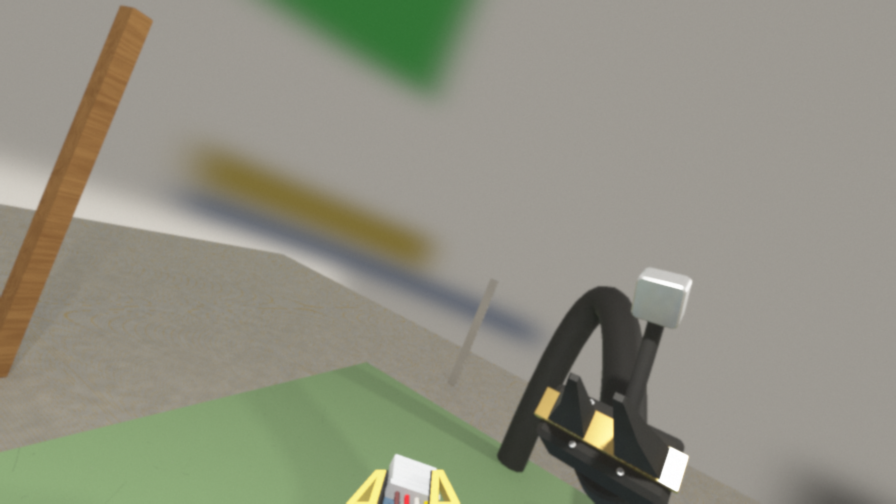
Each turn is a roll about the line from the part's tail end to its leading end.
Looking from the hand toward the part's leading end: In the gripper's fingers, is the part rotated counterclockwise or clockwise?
clockwise
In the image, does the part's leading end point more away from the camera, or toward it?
away
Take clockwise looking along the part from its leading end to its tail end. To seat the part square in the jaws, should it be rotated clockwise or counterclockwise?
clockwise
